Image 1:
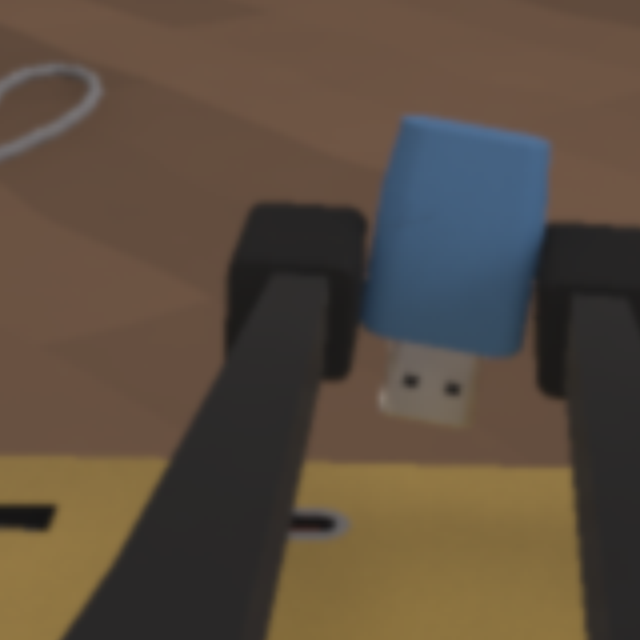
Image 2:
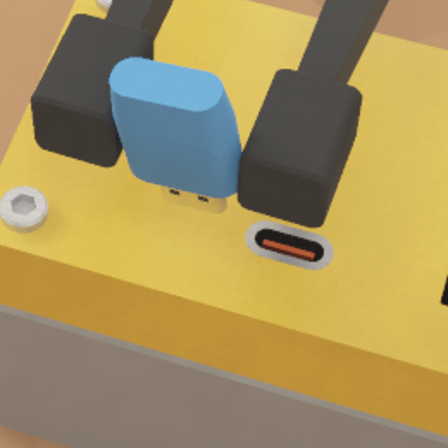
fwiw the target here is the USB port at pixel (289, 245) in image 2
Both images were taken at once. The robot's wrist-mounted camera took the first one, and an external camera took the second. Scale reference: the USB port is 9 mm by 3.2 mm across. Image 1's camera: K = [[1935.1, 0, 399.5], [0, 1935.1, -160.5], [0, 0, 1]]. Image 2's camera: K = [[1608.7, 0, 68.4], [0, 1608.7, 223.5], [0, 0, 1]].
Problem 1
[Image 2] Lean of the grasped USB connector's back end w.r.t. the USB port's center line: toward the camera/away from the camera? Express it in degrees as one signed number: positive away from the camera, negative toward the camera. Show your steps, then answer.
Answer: Leading end at (195, 200)
20 mm back along its center line: (172, 111)
If it were straight, that would be at (204, 101)
The difference has a component of 11.6 px toward the camera
At about 7.13 px/mm, that's 11.6 / 7.13 = 1.6 mm
Its back end leans asin(1.6 / 20) = 5° that way, so its leading end points away from the camera
Answer: -5
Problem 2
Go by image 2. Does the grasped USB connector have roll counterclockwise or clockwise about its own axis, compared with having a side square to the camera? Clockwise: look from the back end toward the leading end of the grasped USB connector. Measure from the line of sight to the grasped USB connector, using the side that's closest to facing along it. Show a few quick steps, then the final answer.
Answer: Across its leading end, its midline runs from (164, 193) to (227, 208)
Square to the camera, that would run from (163, 209) to (228, 192)
So it's rolled about 32° clockwise
Answer: Clockwise
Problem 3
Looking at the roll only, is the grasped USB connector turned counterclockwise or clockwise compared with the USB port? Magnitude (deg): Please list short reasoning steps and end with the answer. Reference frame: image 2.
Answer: Across its leading end, its midline runs from (164, 193) to (227, 208)
Matched to the USB port, that would run from (164, 194) to (227, 206)
So it's rolled about 2° clockwise
Answer: Clockwise, 2°
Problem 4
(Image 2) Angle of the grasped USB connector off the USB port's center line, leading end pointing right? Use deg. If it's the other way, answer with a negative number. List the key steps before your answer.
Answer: Leading end at (195, 200)
20 mm back along its center line: (172, 111)
If it were straight, that would be at (204, 101)
The difference has a component of 29.7 px left
At about 8.93 px/mm, that's 29.7 / 8.93 = 3.3 mm
Its back end leans asin(3.3 / 20) = 9° that way, so its leading end points right
Answer: +9
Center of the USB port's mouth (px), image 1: (284, 523)
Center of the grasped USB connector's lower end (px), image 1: (425, 418)
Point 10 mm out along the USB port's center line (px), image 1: (286, 412)
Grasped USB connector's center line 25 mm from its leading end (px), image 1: (475, 135)
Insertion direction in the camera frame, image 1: [-0.02, 0.99, 0.13]
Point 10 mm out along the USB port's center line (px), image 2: (297, 201)
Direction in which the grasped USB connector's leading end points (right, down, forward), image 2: [0.20, 0.49, 0.85]
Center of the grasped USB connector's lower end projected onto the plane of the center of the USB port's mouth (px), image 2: (192, 237)
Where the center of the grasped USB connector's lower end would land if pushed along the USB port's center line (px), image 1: (423, 510)
